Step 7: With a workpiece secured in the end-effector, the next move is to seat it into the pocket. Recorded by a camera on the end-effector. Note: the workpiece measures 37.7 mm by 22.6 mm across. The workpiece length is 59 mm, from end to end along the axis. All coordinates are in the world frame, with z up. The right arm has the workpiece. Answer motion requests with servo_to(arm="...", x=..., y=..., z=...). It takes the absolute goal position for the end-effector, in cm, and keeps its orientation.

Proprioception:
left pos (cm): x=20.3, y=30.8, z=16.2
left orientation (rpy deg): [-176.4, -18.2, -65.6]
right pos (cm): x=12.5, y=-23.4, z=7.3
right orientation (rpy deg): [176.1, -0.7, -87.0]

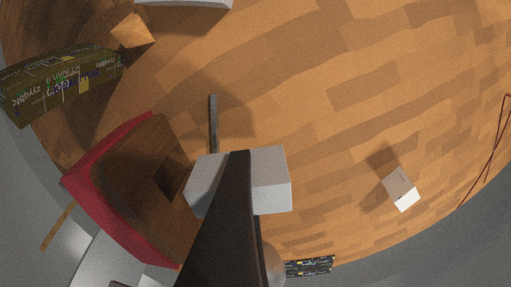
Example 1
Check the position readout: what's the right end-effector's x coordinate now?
12.5
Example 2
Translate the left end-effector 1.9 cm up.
servo_to(arm="left", x=20.3, y=30.8, z=18.1)
